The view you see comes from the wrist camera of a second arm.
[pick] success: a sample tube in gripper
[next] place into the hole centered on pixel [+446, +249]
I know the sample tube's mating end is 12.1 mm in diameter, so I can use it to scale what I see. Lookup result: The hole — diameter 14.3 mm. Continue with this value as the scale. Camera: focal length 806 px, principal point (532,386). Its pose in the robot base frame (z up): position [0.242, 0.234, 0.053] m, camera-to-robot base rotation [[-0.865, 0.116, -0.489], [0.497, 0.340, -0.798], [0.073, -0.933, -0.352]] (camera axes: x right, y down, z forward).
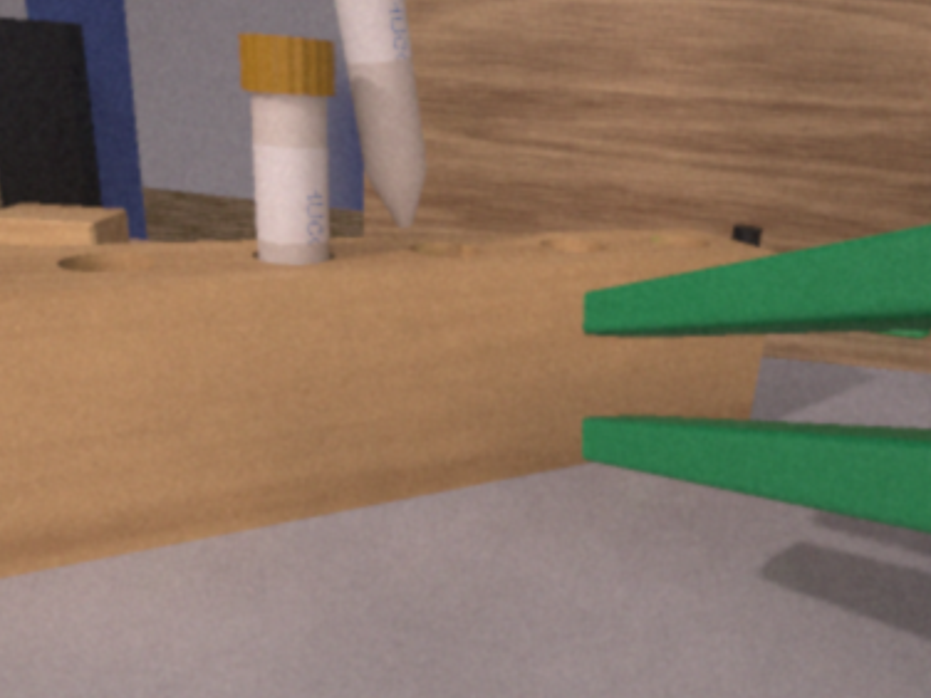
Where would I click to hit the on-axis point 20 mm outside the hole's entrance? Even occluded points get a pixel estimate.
(450,143)
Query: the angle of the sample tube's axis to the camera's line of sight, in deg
73.8°
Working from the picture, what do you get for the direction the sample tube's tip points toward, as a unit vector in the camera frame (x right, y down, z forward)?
[0.08, 0.88, 0.48]
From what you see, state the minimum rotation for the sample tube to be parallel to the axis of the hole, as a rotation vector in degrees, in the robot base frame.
[2, -11, 0]
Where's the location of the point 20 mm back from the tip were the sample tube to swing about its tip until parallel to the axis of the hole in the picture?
(407,121)
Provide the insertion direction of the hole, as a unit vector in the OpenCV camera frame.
[-0.07, 0.93, 0.35]
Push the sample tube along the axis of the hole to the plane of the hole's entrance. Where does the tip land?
(405,239)
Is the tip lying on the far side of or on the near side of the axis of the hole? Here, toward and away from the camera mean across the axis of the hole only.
far side
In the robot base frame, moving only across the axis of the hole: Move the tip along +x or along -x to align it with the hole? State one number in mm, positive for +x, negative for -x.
-4
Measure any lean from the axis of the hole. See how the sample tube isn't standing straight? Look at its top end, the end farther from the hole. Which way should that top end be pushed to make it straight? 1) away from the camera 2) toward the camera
1
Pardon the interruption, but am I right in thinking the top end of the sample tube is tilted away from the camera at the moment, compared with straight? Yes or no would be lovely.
No
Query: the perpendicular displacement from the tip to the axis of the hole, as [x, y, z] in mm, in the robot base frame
[-4.4, 10.6, 0.0]
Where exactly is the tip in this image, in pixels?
(405,225)
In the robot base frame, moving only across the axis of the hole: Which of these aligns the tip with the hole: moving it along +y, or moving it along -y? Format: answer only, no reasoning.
+y
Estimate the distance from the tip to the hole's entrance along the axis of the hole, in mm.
3 mm
